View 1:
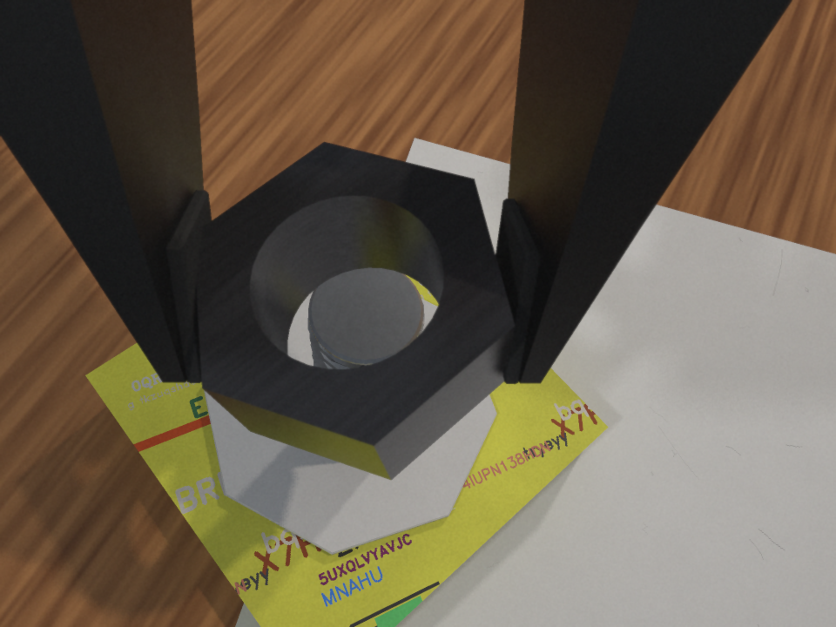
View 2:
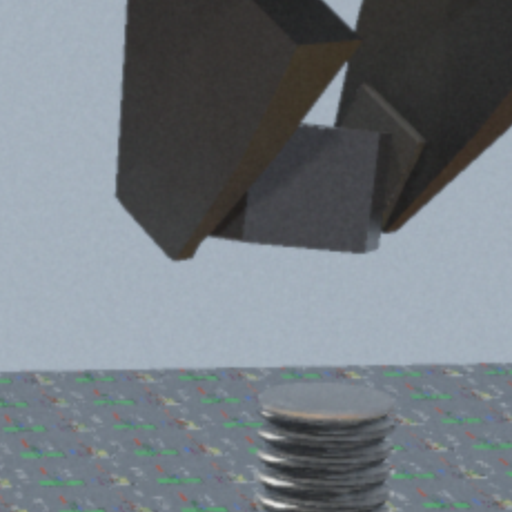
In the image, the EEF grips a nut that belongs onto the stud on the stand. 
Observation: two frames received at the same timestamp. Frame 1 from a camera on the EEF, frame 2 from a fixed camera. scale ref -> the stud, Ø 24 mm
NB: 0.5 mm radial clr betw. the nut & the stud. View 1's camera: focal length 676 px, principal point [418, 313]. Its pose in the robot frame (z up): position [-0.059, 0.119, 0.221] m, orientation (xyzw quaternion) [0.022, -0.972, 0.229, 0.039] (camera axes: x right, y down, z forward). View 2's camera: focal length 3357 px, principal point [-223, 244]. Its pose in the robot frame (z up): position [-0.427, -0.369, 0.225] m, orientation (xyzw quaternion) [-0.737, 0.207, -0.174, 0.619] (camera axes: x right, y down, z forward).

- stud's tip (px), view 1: [366, 308]
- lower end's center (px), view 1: [367, 338]
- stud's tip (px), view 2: [326, 396]
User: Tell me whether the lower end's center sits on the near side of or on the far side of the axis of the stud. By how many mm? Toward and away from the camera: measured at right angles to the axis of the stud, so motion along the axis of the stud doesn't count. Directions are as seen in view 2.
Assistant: 12.9 mm to the far side
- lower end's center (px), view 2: [260, 238]
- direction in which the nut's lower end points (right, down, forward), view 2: [-0.11, 0.99, 0.07]
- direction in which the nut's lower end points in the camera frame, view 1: [0.06, 0.42, 0.91]
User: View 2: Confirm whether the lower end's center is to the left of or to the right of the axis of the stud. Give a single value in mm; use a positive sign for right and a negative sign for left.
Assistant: -11.9
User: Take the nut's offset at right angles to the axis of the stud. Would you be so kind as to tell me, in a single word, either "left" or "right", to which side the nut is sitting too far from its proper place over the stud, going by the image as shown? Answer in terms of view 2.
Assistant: left
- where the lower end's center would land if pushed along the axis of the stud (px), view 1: [364, 392]
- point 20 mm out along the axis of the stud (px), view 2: [329, 280]
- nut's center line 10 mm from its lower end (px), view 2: [267, 180]
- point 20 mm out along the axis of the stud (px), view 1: [368, 256]
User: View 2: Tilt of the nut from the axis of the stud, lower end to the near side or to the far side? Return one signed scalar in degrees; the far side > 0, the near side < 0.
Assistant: -7
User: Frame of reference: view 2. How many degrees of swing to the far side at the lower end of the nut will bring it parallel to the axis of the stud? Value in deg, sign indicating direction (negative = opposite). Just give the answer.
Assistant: 7
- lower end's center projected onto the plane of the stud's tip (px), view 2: [256, 377]
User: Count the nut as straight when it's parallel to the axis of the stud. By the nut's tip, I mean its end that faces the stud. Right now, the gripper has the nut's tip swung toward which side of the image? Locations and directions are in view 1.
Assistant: Right
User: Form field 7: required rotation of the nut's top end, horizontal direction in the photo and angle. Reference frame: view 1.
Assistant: Right, 8°
